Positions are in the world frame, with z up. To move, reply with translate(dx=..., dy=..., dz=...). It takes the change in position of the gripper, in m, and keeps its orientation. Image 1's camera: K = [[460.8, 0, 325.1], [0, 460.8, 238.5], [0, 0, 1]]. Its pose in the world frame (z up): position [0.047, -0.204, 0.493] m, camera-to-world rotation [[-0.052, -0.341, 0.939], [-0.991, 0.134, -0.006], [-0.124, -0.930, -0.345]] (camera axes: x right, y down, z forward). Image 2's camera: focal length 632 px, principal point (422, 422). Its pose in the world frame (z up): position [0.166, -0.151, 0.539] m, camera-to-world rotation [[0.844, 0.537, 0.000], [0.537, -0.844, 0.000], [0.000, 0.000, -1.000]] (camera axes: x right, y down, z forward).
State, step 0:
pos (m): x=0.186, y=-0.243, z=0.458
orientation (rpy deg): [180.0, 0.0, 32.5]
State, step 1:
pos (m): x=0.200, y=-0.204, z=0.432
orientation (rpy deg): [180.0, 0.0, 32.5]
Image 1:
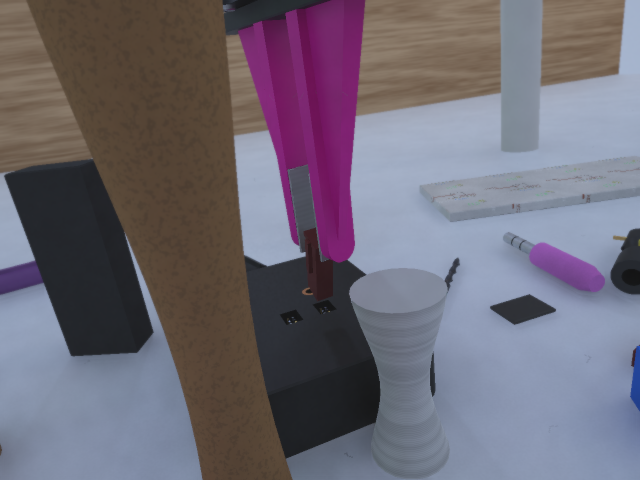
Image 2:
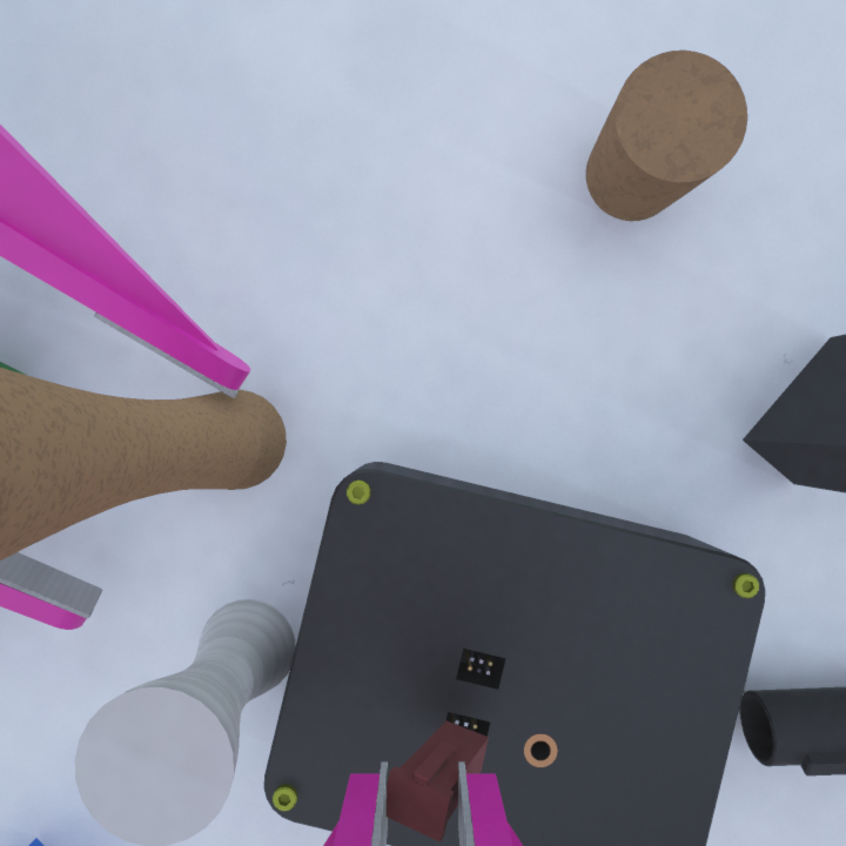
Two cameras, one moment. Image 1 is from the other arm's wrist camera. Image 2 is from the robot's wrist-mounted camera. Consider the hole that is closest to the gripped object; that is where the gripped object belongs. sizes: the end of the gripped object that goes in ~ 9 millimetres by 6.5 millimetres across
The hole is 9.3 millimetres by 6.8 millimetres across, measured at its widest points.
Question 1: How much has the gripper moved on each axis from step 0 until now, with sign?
x=0.014, y=0.039, z=-0.026
